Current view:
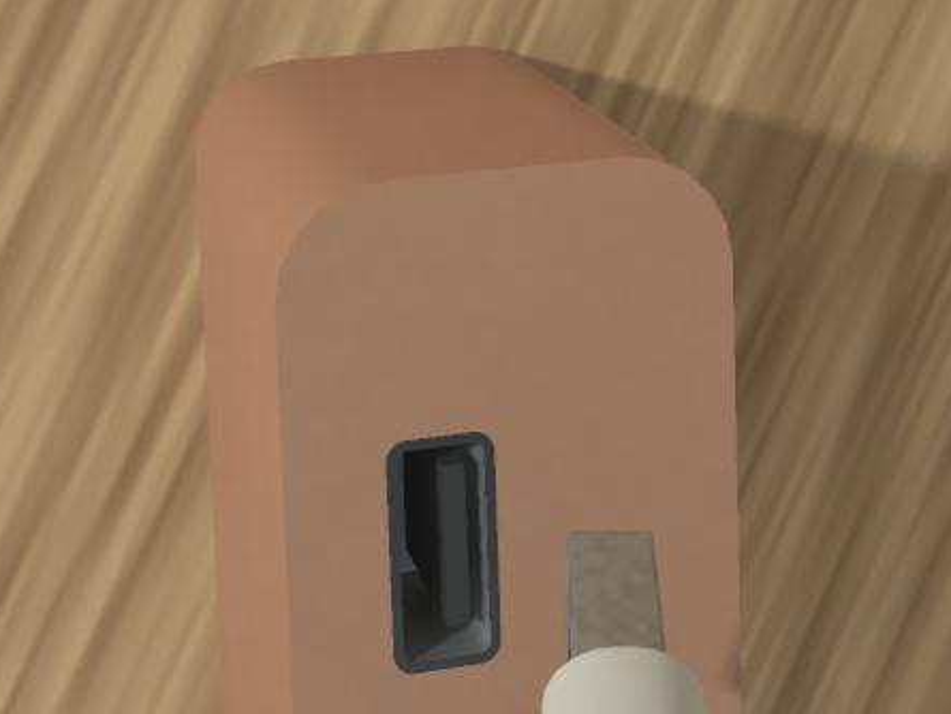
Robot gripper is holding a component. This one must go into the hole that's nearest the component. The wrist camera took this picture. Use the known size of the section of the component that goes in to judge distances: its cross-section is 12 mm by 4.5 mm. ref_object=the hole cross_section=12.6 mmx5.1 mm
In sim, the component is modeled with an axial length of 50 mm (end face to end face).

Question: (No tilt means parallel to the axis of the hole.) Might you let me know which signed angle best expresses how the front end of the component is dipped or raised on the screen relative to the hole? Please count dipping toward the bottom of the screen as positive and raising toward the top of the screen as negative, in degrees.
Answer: -15.1°
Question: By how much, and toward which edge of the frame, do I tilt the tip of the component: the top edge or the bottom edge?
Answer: 15.1° toward the bottom edge
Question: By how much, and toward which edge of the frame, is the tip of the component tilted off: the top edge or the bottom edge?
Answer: 15.1° toward the top edge
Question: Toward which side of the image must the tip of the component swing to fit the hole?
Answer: Left
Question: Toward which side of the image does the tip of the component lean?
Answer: Right
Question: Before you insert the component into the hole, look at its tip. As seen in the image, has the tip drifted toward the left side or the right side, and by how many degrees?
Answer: The right side, 14.2 degrees
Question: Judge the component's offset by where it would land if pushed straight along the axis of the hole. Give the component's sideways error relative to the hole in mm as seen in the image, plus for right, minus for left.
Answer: +6.3 mm
